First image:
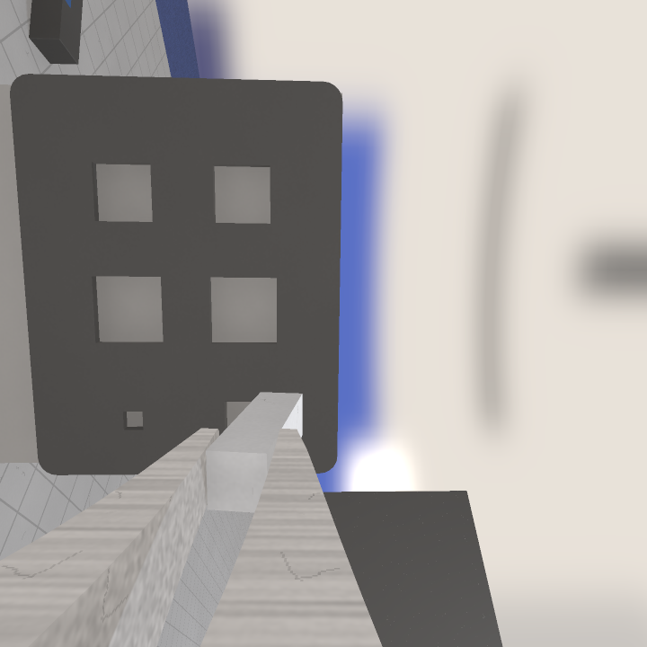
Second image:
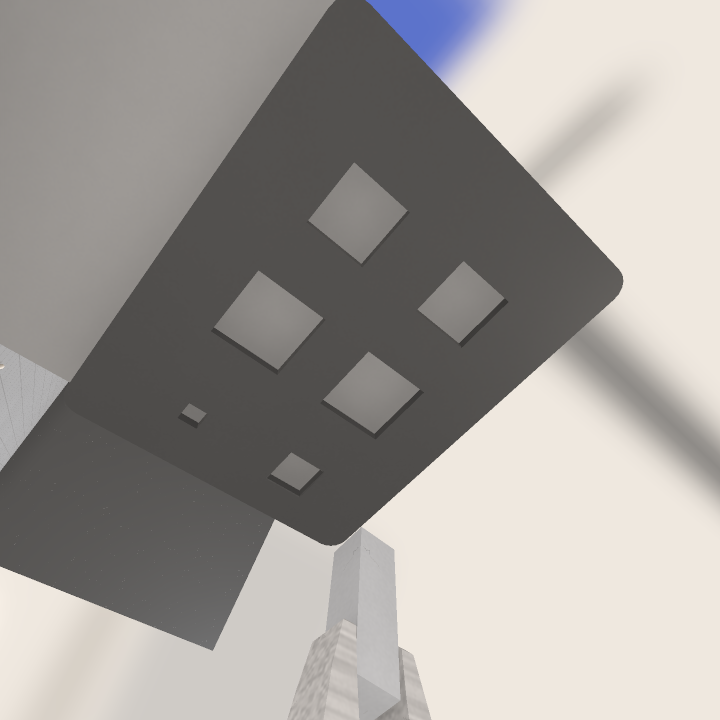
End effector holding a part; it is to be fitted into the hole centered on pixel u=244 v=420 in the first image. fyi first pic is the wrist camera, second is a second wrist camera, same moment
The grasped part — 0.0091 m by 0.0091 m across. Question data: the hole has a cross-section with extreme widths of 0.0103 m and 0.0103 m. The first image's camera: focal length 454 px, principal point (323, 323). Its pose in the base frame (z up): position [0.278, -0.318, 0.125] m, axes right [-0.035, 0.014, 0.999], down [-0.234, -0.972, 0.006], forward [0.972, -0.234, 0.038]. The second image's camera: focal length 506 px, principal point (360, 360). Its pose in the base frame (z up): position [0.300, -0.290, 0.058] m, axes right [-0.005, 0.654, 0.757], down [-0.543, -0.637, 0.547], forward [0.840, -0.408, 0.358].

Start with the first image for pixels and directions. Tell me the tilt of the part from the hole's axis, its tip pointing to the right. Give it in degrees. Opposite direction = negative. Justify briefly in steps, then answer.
Tip at (281, 413)
30 mm back along its center line: (240, 475)
If it were straight, that would be at (270, 479)
The difference has a component of 29.8 px to the left
At about 6.71 px/mm, that's 29.8 / 6.71 = 4.4 mm
Its back end leans asin(4.4 / 30) = 8° that way, so its tip points to the right
Final answer: 8

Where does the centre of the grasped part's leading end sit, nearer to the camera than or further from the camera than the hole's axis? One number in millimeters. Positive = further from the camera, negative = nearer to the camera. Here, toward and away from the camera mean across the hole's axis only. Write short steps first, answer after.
The first image: tip at (281, 413), hole at (244, 420)
The second image: tip at (364, 550), hole at (295, 475)
Let g be the gap along the axis, d the offset away from the first image's camera, and s the offset to the right in the first image
s ≈ 8.0 mm
In the first image it looks -4.0 mm out along the axis: 0.36 g + 0.93 d - 0.08 s = -4.0
In the second image it looks 15.1 mm out along the axis: 0.66 g + 0.48 d + 0.58 s = 15.1
Solving: g = 25.7 mm, d = -13.6 mm
Final answer: -13.6
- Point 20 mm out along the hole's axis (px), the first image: (232, 450)
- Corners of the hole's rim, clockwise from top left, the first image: (225, 402), (263, 402), (263, 438), (225, 438)
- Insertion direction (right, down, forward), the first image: [-0.04, -0.13, 0.99]
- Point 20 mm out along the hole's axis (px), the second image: (291, 536)
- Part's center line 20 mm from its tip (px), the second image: (361, 633)
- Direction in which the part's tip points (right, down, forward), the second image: [0.03, -0.38, 0.93]
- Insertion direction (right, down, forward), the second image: [-0.07, -0.48, 0.88]
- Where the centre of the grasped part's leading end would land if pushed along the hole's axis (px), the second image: (356, 470)
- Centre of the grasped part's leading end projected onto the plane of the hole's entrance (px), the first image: (286, 382)
